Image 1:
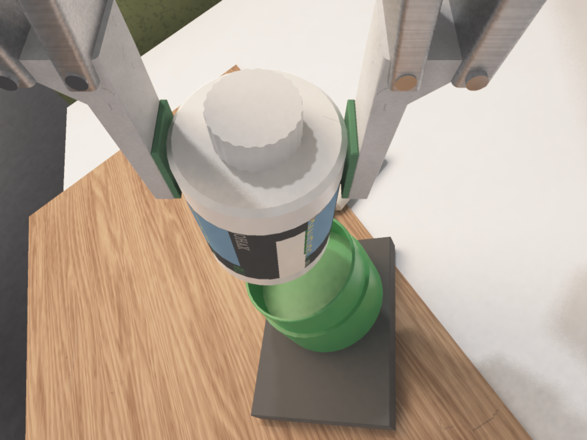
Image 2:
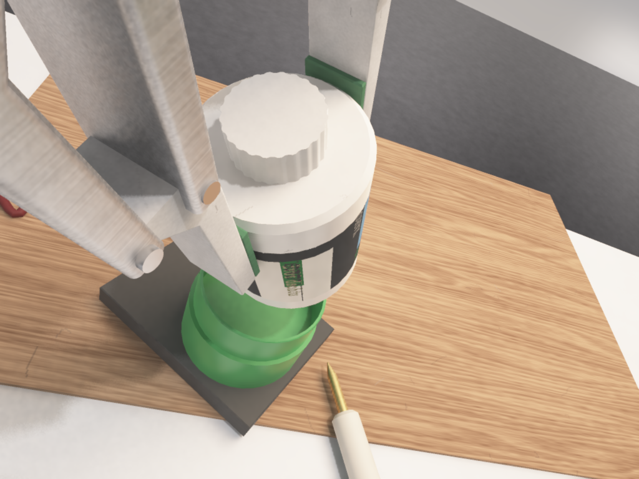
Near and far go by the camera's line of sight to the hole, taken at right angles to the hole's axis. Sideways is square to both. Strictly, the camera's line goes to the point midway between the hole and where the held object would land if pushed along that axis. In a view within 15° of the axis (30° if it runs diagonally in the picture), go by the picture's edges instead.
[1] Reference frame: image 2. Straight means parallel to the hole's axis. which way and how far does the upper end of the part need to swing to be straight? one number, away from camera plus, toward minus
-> +22°
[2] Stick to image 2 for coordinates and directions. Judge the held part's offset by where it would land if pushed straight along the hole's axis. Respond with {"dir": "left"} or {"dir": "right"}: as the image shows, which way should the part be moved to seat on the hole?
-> {"dir": "left"}
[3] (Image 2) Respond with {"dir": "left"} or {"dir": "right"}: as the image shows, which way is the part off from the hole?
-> {"dir": "right"}
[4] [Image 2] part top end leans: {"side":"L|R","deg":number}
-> {"side":"L","deg":14}
